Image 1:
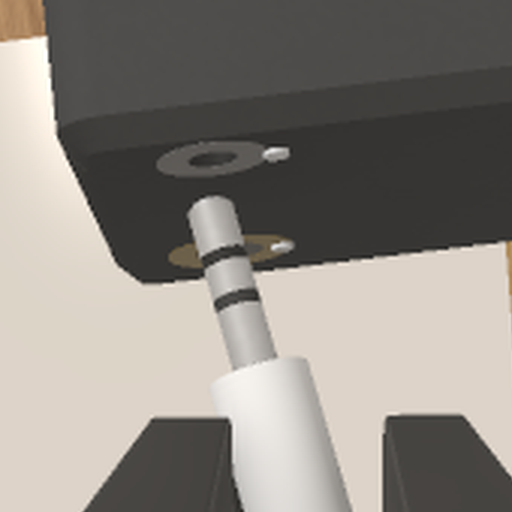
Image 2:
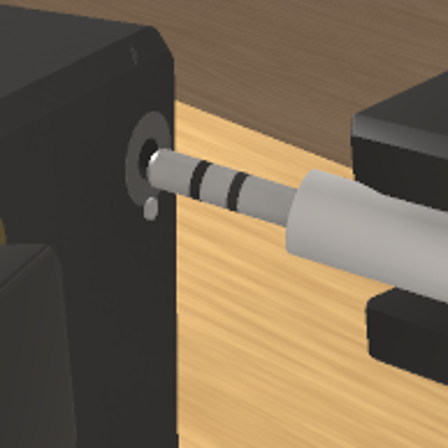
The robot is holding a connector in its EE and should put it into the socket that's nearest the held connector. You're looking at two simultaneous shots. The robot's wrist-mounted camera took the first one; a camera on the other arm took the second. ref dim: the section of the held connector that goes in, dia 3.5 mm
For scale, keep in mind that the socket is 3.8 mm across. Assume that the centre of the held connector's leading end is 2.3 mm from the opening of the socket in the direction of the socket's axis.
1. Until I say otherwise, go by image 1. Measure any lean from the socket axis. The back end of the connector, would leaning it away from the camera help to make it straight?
Yes

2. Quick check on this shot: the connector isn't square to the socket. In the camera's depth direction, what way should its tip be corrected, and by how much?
Toward the camera, 4°

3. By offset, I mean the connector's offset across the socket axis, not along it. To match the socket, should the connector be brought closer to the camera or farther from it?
Closer

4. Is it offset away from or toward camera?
Away

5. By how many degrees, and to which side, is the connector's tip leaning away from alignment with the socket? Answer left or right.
9 degrees, left

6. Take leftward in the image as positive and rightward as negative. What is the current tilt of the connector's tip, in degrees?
9°
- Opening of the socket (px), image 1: (212, 159)
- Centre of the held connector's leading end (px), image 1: (208, 203)
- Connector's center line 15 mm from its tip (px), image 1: (262, 388)
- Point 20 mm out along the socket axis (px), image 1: (244, 423)
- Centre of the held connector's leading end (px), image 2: (153, 165)
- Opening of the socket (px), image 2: (148, 158)
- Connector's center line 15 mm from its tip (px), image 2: (313, 214)
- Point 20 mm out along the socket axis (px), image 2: (356, 193)
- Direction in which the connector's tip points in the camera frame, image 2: [-0.94, -0.29, 0.16]
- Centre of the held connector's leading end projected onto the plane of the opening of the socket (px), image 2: (129, 161)
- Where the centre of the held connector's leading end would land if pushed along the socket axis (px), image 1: (204, 173)

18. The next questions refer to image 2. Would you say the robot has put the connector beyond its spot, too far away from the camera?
No

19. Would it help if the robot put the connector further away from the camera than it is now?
Yes

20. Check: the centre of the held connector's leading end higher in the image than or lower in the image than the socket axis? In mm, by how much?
Lower, 1 mm
